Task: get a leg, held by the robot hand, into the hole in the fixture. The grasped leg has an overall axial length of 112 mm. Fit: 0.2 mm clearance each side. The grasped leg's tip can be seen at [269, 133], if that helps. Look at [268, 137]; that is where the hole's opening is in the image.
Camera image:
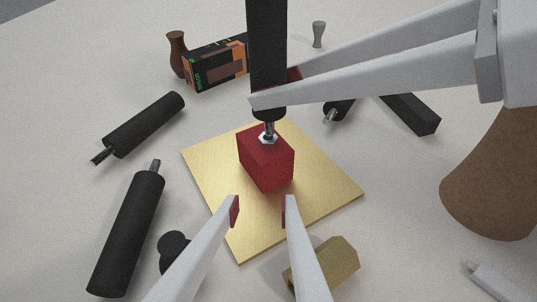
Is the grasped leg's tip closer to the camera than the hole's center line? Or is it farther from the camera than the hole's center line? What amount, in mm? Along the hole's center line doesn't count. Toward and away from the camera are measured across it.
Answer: 1 mm farther
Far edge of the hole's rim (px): [267, 133]
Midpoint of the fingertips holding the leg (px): [265, 89]
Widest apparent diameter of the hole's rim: 10 px
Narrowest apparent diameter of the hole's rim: 7 px
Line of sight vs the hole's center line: 47°
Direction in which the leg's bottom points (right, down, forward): [0.02, 0.70, 0.71]
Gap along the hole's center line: 3 mm
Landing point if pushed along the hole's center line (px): [269, 136]
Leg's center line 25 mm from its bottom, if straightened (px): [269, 107]
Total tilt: 0°
